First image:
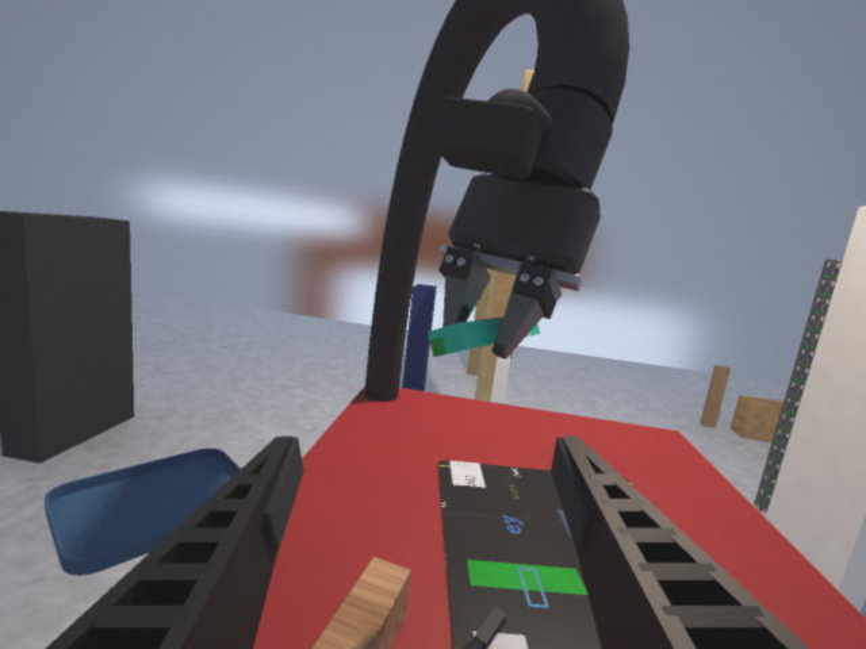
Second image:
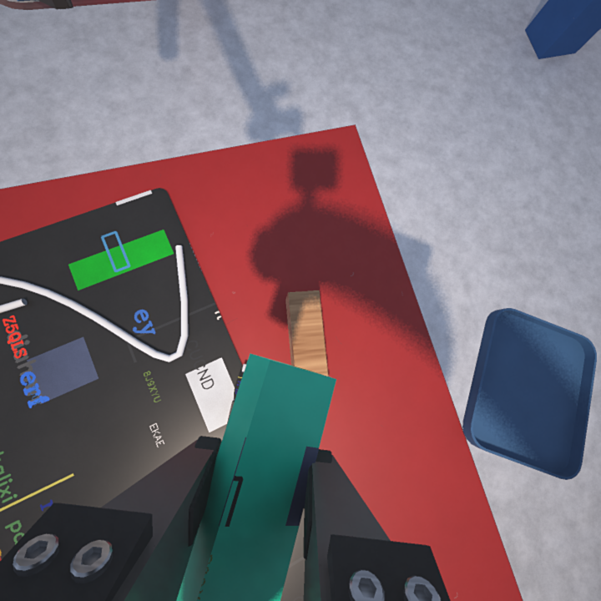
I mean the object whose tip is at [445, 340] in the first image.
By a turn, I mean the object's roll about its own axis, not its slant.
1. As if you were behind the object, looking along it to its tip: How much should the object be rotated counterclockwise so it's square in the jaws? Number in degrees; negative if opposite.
+30
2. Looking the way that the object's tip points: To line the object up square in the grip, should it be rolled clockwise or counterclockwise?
counterclockwise
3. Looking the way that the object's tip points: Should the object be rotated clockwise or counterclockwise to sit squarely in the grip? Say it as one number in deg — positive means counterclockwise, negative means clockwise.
+30
